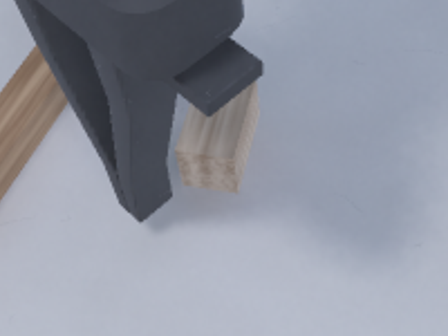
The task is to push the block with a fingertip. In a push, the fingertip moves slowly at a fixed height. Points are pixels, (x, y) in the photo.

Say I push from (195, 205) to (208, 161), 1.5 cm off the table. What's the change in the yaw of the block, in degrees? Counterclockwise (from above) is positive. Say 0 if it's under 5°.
0
